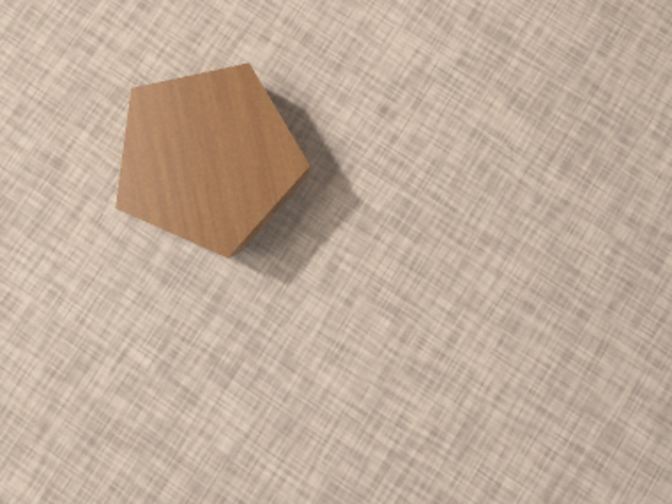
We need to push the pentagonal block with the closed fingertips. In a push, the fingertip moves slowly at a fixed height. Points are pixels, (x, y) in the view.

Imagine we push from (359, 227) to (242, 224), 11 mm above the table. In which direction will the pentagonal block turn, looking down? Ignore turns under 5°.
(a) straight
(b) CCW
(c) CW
c
